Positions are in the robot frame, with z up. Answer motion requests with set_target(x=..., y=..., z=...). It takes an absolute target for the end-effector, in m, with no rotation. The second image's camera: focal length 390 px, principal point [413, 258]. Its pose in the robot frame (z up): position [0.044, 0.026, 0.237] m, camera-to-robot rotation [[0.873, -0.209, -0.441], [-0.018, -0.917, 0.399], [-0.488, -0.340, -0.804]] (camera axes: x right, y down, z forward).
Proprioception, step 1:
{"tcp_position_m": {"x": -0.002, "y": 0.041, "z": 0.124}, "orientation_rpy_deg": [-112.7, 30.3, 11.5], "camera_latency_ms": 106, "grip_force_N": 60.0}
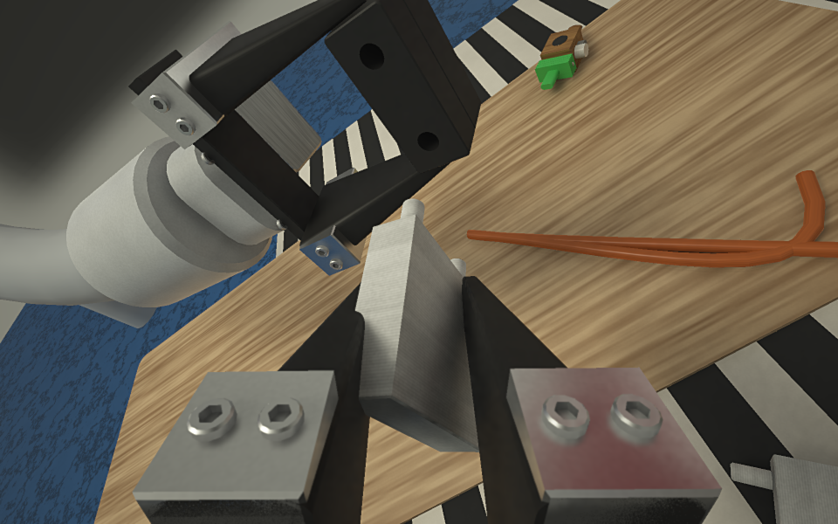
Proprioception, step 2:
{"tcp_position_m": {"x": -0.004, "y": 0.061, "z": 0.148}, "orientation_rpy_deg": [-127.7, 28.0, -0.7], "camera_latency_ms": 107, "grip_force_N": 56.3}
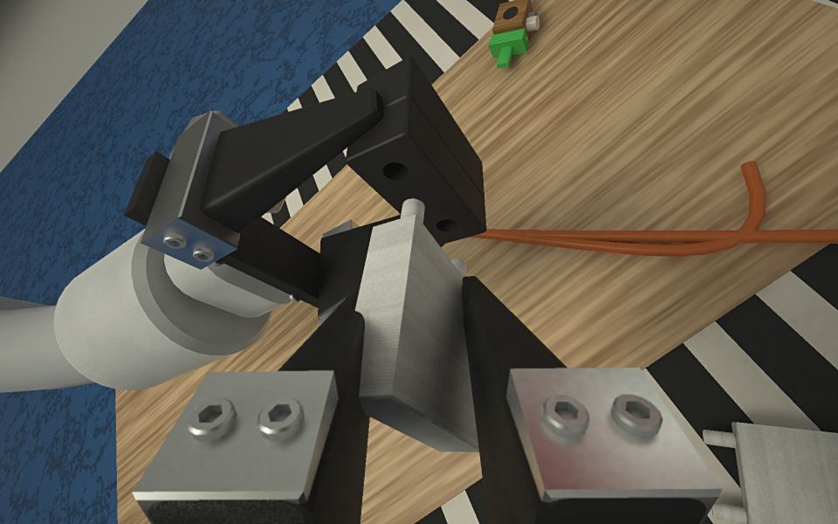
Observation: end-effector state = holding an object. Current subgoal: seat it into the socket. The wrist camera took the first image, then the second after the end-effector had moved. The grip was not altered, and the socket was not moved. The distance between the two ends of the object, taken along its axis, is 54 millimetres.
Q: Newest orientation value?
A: [-127.7, 28.0, -0.7]
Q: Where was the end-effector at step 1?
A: {"x": -0.002, "y": 0.041, "z": 0.124}
